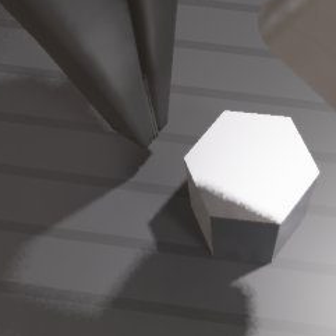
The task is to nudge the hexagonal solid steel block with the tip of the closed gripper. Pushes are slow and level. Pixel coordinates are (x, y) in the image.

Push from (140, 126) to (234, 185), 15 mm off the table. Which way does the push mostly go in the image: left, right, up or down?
right

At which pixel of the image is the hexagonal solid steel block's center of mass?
(249, 191)

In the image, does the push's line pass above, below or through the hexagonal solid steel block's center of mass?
Through it

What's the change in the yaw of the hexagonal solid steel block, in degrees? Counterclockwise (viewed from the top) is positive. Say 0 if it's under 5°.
0
